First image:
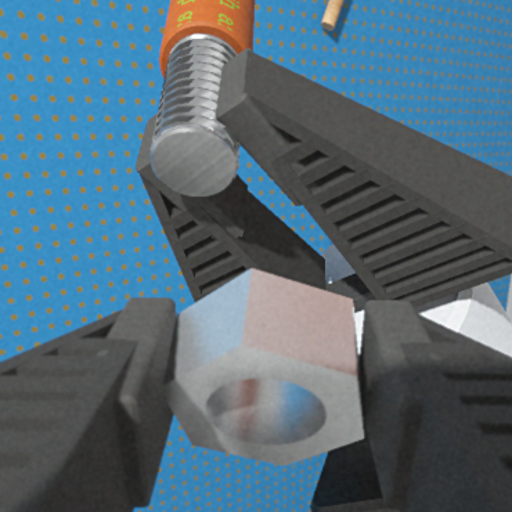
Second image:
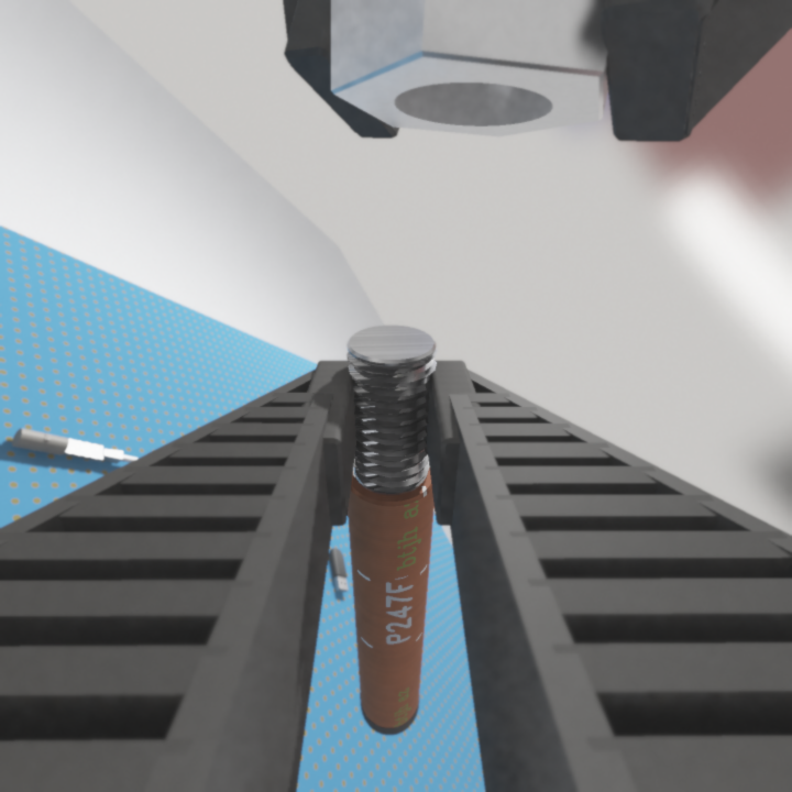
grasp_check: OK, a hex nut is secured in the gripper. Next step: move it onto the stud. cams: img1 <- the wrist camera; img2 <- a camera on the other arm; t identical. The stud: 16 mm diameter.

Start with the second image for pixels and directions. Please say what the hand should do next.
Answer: Swing the hex nut's tail end 2° left and 10° toward the camera, pivoting on its leading end. Move the hex nut 9 mm left and 12 mm away from the camera. Then slide it straight on.
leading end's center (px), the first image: (272, 339)
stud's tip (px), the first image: (193, 166)
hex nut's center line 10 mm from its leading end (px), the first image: (267, 392)
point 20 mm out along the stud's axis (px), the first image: (183, 253)
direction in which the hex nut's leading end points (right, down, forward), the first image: [0.06, -0.75, 0.66]
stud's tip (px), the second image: (391, 340)
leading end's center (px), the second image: (471, 107)
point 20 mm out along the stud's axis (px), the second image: (392, 215)
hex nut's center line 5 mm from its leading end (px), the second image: (477, 50)
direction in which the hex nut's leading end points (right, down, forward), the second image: [-0.06, 0.93, 0.37]
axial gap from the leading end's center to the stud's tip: 33 mm
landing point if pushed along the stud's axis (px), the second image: (448, 376)
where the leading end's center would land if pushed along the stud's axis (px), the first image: (273, 188)
